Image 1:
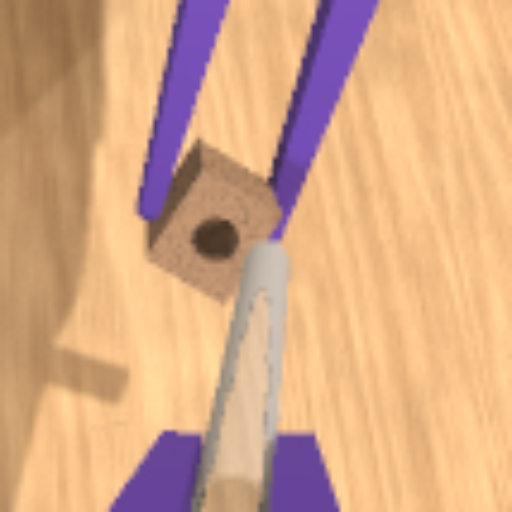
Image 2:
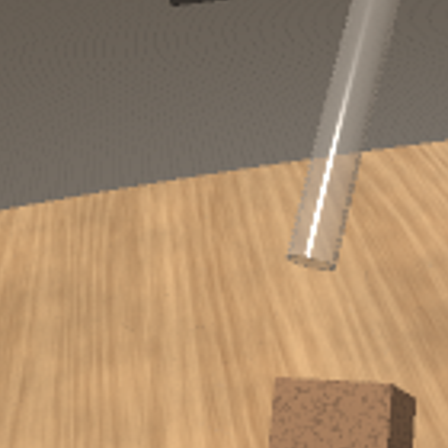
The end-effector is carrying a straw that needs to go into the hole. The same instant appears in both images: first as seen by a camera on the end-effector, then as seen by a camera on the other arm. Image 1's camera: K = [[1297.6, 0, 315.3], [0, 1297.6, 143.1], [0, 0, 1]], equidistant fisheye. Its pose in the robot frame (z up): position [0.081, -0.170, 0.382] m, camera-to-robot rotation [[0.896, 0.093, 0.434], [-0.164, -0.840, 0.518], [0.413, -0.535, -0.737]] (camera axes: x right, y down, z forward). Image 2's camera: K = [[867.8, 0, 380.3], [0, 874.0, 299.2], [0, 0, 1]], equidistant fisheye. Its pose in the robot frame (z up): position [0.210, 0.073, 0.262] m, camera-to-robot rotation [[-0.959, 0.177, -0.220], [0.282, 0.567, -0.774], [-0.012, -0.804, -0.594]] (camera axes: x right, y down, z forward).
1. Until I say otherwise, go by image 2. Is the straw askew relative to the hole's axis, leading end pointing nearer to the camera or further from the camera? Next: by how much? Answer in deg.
further, 1°

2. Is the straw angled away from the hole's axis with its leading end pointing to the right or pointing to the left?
left

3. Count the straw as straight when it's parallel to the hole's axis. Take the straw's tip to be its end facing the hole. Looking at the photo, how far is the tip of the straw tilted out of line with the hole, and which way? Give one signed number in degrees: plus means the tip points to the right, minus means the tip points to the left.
-8°

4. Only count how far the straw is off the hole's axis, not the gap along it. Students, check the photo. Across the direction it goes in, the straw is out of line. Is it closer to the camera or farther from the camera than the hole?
Closer

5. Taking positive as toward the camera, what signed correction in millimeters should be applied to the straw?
-3.6 mm

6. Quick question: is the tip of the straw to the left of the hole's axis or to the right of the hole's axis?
left

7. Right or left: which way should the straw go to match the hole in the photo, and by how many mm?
Right, 8.4 mm
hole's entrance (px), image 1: (215, 240)
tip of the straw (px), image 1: (266, 262)
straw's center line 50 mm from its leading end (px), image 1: (256, 333)
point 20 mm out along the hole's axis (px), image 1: (221, 266)
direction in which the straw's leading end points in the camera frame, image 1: [0.00, -0.14, 0.99]
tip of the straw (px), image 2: (310, 263)
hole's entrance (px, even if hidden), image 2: (346, 388)
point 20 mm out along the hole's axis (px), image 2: (355, 279)
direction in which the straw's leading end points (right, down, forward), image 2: [-0.21, 0.96, -0.19]
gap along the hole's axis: 21.4 mm
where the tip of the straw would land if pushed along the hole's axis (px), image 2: (299, 382)
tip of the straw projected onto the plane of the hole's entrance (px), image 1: (257, 234)
